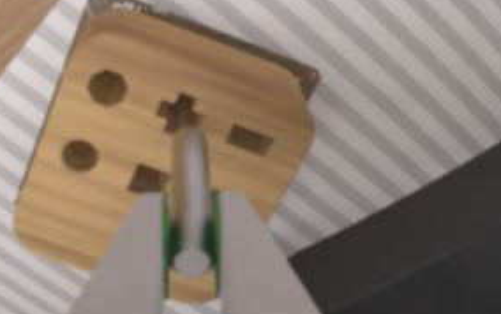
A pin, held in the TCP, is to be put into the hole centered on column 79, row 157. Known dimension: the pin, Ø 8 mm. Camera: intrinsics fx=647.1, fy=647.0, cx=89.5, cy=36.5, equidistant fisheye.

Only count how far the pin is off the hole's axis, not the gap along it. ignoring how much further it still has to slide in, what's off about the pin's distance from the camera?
it's too close
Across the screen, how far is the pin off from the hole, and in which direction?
25.1 mm to the right
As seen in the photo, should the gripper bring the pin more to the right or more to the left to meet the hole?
It should bring it more to the left.
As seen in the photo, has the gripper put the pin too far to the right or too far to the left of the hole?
It has put it too far to the right.
